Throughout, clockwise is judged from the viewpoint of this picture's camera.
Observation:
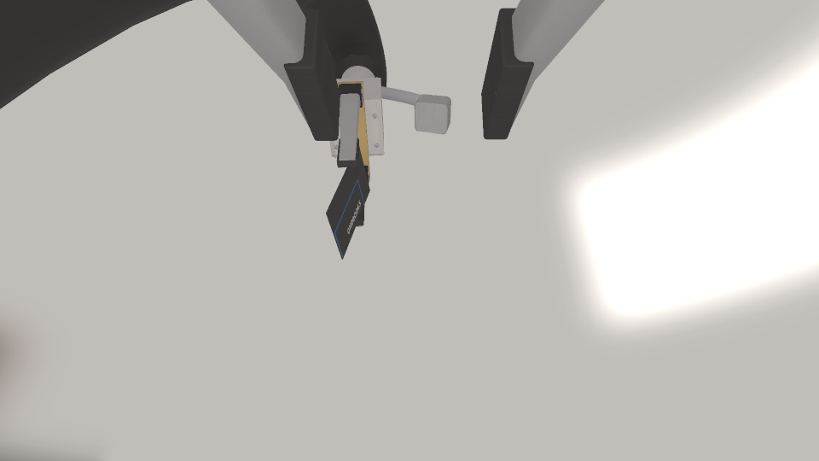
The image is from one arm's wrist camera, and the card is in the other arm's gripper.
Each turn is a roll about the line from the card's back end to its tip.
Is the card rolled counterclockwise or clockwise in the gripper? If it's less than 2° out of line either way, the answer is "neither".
Counterclockwise
